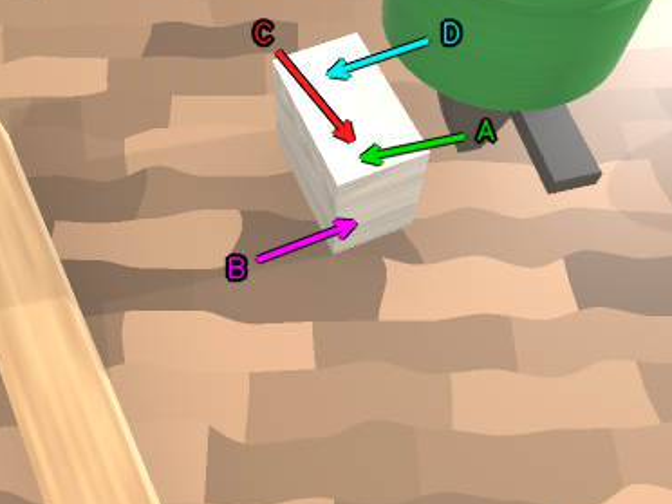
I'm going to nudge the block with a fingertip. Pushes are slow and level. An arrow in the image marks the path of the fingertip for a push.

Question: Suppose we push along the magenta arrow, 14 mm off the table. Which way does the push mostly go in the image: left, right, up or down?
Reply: right

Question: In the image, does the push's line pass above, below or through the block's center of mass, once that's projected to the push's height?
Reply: Below it

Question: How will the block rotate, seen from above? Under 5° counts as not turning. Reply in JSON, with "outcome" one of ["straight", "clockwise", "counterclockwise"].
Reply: {"outcome": "counterclockwise"}
